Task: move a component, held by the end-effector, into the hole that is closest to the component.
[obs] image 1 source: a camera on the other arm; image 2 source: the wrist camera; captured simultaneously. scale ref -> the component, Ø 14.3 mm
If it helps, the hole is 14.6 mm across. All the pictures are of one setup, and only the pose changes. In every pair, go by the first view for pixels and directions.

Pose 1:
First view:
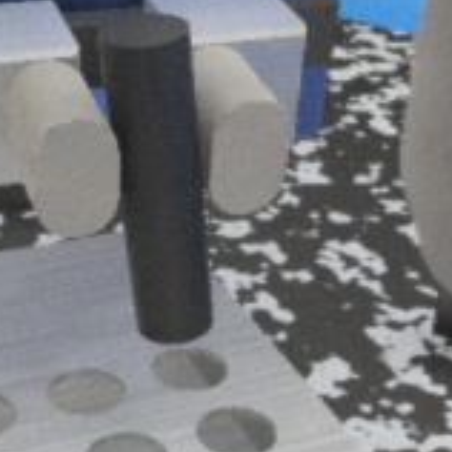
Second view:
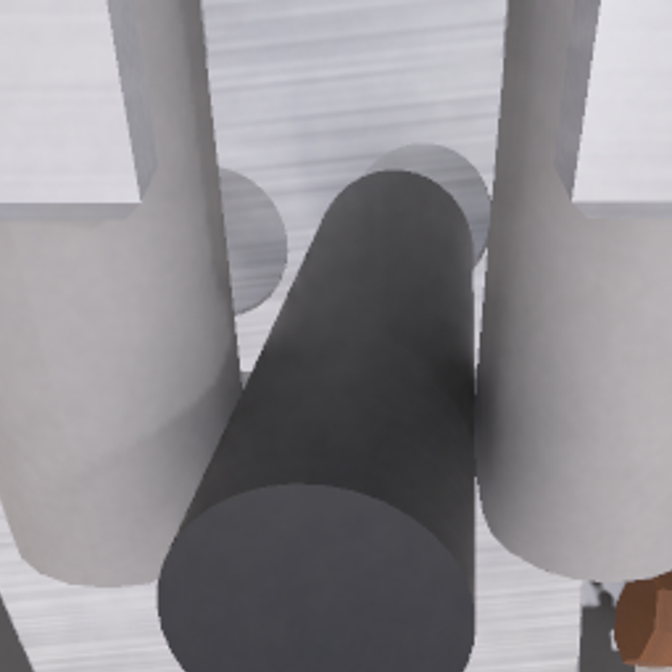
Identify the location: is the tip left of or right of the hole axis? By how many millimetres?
Left, 3.1 mm
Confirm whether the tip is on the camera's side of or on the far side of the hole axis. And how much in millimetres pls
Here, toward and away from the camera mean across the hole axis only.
Camera's side, 0.8 mm
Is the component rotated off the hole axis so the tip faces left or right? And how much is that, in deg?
Right, 7°
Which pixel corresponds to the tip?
[175, 322]
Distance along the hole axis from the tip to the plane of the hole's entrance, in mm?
10.9 mm

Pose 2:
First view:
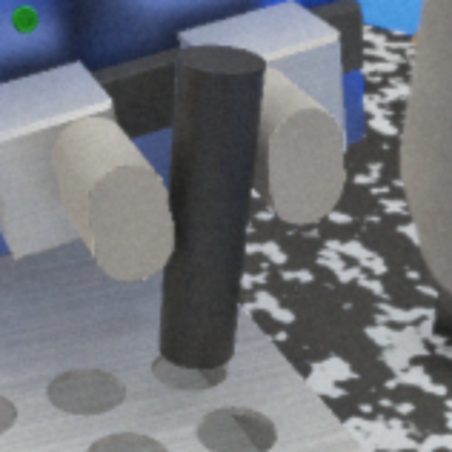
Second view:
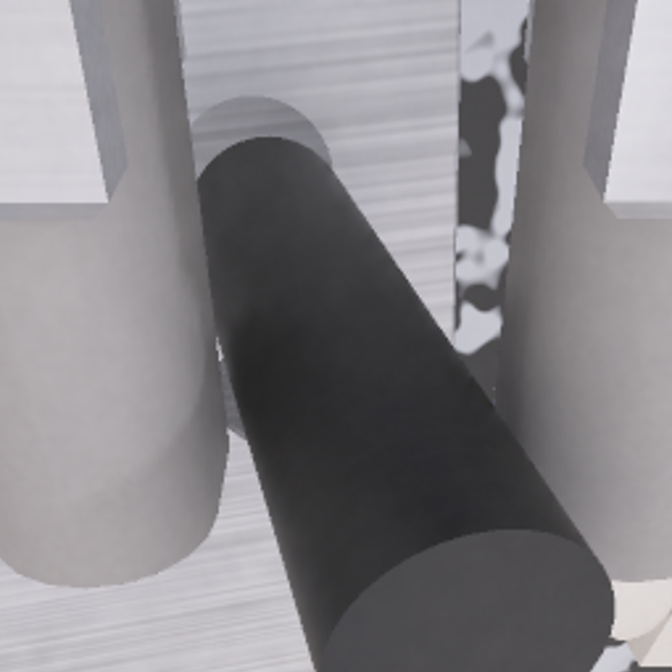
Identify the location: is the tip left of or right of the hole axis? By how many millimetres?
Right, 1.0 mm
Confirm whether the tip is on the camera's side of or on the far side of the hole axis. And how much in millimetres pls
Camera's side, 1.2 mm
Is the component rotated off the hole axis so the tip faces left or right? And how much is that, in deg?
Left, 2°
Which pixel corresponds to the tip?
[196, 348]
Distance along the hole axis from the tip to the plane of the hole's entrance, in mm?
5.4 mm
